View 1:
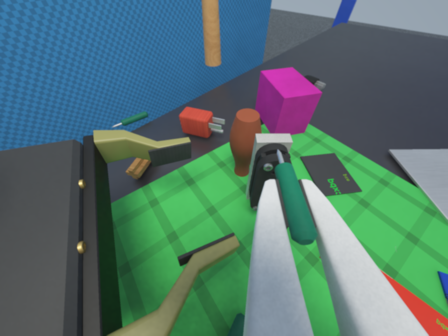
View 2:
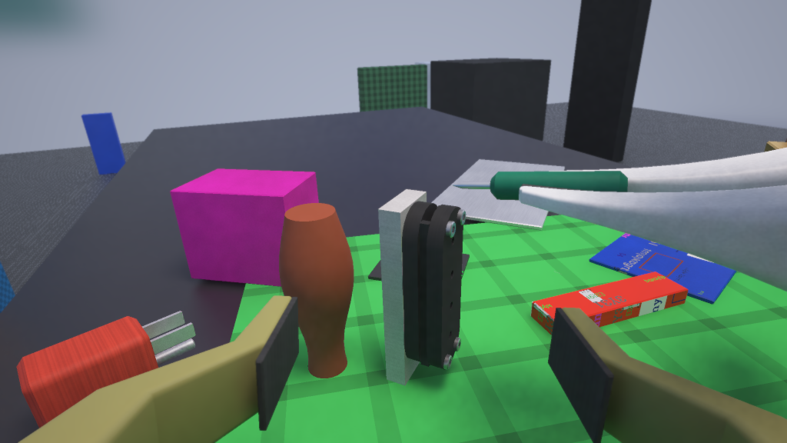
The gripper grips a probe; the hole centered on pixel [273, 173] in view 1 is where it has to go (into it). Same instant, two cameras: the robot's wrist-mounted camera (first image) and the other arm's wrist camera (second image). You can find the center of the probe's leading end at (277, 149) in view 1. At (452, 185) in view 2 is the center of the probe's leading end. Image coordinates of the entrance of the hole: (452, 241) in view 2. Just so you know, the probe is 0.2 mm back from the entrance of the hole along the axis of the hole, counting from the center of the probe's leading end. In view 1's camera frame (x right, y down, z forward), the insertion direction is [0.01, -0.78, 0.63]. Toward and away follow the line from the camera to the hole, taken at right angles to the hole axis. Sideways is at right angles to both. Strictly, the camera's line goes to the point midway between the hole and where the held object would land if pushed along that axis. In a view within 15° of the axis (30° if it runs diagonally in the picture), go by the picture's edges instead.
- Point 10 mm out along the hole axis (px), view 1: (276, 185)
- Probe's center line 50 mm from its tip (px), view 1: (304, 236)
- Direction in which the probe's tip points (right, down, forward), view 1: [0.03, -0.70, 0.71]
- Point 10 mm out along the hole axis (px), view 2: (479, 246)
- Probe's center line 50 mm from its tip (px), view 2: (618, 186)
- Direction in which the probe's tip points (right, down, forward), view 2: [-0.88, -0.04, 0.47]
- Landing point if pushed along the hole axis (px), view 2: (452, 185)
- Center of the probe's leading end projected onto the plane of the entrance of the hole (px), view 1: (277, 149)
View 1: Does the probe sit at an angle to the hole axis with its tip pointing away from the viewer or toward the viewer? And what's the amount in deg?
Away, 6.6°
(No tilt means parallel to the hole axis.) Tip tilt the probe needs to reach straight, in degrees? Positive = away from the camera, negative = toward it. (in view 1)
-6.6°
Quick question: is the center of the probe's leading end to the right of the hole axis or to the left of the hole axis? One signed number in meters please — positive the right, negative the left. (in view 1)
0.0056
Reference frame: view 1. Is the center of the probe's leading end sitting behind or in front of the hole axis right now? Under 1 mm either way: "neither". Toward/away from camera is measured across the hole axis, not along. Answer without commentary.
In front
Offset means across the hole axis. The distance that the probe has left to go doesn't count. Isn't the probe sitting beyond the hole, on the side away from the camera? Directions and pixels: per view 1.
No
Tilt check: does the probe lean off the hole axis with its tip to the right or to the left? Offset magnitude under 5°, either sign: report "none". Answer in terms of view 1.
none
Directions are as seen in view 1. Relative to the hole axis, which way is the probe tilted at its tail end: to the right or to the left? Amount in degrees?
Right, 1.1°
